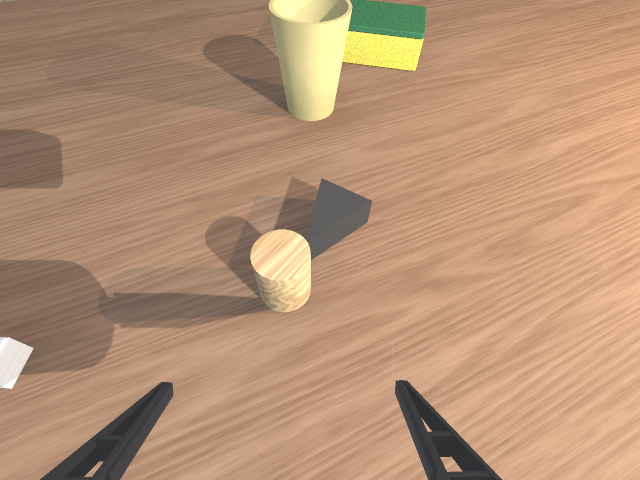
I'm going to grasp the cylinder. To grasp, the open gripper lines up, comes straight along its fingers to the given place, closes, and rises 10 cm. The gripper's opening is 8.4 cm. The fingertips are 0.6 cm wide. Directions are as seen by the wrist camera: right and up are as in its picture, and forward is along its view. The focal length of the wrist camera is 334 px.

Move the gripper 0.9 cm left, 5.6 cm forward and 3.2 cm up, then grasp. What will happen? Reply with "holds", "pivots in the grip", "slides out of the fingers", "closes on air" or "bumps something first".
slides out of the fingers
